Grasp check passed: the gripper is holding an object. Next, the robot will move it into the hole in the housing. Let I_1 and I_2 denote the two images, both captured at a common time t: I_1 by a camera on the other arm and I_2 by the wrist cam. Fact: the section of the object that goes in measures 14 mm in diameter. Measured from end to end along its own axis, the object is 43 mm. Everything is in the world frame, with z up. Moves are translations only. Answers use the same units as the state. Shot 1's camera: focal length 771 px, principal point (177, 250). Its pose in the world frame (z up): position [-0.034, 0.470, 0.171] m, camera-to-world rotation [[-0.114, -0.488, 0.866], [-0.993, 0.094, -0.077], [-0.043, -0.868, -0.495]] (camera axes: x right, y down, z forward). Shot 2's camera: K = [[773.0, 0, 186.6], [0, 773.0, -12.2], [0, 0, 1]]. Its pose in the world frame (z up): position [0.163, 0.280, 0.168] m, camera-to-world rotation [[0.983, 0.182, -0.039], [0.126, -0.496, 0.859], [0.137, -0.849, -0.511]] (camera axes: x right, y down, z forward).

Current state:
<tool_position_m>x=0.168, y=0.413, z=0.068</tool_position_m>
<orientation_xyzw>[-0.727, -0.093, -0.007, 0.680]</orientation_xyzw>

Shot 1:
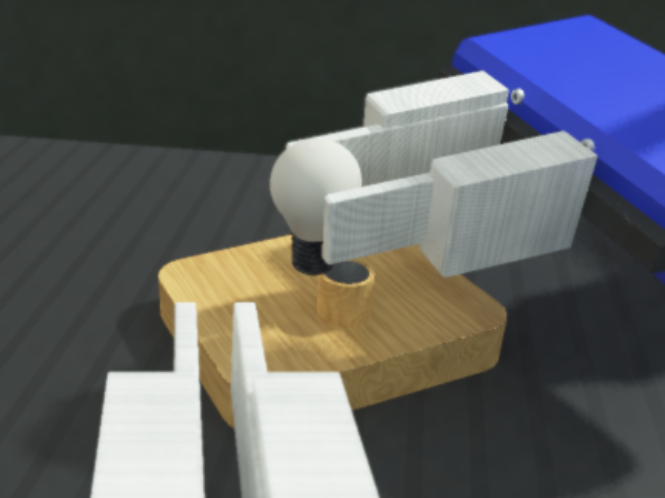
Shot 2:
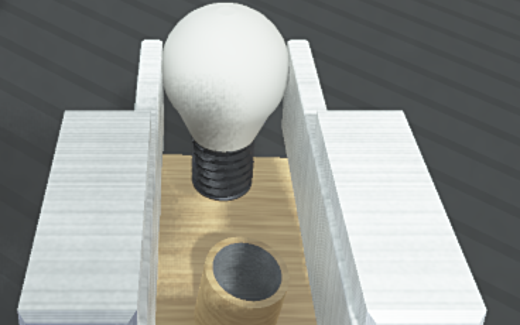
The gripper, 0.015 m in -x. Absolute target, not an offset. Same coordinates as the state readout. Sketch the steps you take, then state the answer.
Now at x=0.168, y=0.413, z=0.068
Move by x=-0.015, y=0.000, z=0.000
x: 0.168 - 0.015 = 0.153
y: 0.413 + 0.000 = 0.413
z: 0.068 + 0.000 = 0.068
So: x=0.153, y=0.413, z=0.068
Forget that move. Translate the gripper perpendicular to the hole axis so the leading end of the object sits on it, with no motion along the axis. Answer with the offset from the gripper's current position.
x=0.008, y=-0.014, z=0.000
